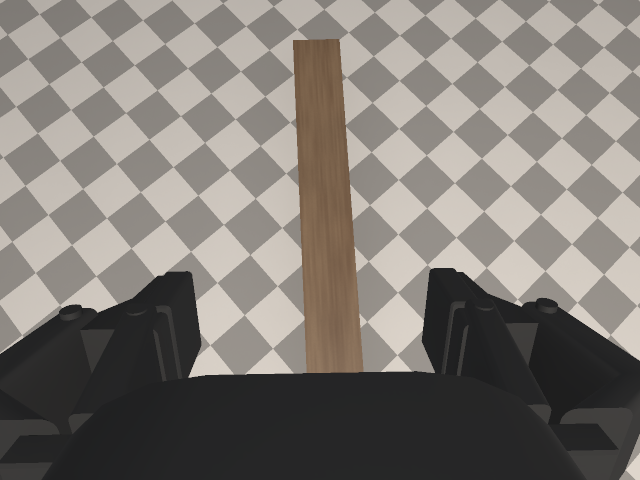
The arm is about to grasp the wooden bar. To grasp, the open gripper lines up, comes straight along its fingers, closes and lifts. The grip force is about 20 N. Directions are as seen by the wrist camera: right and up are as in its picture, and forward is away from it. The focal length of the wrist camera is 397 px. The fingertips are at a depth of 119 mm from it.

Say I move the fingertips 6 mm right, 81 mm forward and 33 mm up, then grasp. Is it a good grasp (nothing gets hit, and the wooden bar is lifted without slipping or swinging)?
No.

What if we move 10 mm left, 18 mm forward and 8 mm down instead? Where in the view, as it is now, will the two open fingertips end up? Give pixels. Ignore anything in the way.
(184, 324) and (381, 321)

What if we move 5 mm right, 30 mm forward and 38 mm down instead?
(236, 397) and (417, 394)

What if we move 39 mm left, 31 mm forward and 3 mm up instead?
(119, 286) and (301, 283)

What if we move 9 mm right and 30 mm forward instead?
(245, 296) and (427, 293)
